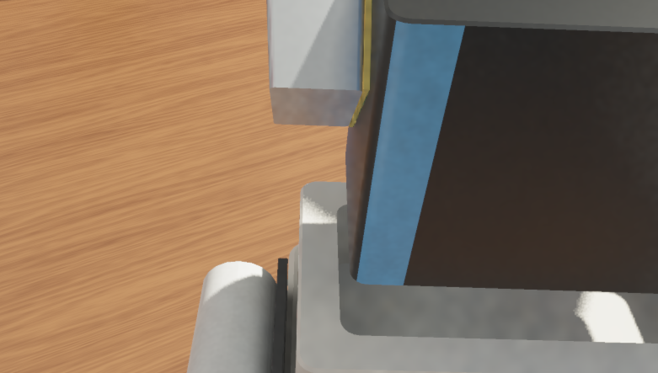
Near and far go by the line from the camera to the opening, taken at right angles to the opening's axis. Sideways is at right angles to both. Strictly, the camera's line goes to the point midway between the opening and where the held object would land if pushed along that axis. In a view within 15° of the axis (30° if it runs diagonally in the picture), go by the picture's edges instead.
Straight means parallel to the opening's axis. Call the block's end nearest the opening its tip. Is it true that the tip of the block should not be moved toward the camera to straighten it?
No
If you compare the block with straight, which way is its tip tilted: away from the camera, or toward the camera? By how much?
Away from the camera, 5 degrees
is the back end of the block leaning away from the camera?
no
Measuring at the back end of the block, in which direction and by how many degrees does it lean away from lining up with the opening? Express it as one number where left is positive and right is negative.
-3°
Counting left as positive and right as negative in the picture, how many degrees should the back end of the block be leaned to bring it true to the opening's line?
3°
